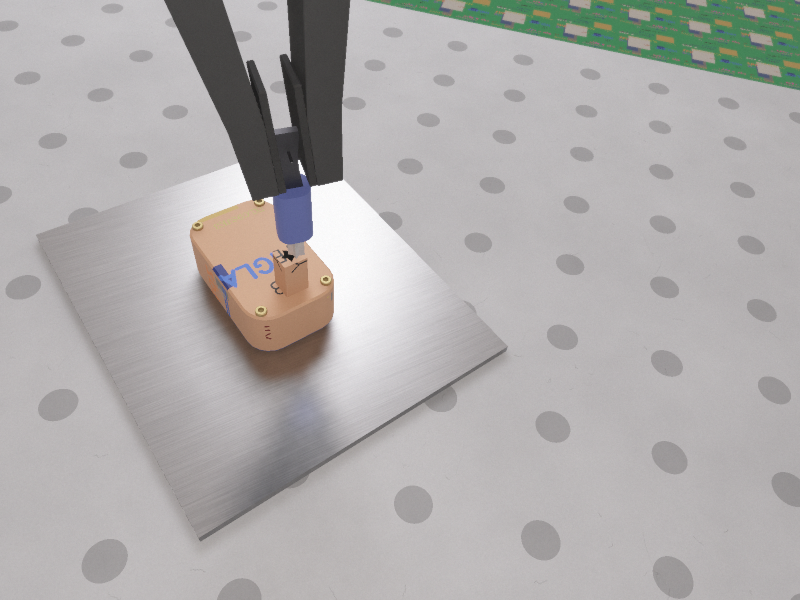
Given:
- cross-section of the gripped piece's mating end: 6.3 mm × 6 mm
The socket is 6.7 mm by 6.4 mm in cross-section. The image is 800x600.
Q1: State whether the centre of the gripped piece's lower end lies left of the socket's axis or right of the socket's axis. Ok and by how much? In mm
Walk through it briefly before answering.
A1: Bottom at (296, 252), socket at (289, 254)
Gap along the axis ≈ 3.1 mm
Pushed straight in, it lands at (297, 258)
Its miss has a component of 7.1 px right
Scale that way ≈ 2.62 px/mm
Offset = 7.1 / 2.62 = 2.7 mm
So: 2.7 mm right

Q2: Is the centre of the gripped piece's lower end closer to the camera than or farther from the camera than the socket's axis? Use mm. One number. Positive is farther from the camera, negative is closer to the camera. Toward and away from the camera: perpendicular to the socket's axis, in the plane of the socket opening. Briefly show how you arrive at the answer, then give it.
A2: Bottom at (296, 252), socket at (289, 254)
Gap along the axis ≈ 3.1 mm
Pushed straight in, it lands at (297, 258)
Its miss has a component of 3.8 px closer to the camera
Scale that way ≈ 1.88 px/mm
Offset = 3.8 / 1.88 = 2.0 mm
So: -2.0

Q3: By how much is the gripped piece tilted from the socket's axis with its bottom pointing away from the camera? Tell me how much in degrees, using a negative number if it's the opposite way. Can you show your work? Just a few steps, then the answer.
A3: If it were straight, the gripped piece would be seen about 44° from end-on
It's seen about 39° from end-on
Its rear end leans 44 - 39 = 5° closer to the camera, so its bottom points farther from the camera
So: 5

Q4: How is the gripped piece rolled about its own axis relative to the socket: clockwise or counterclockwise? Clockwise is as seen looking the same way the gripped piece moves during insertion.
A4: clockwise

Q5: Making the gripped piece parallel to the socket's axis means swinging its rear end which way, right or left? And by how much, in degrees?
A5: 1° right
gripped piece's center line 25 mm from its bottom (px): (292, 207)
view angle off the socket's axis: 44°
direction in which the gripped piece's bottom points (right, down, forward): [-0.08, 0.57, 0.82]
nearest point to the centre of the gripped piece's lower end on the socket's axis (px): (289, 249)
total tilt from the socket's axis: 5°
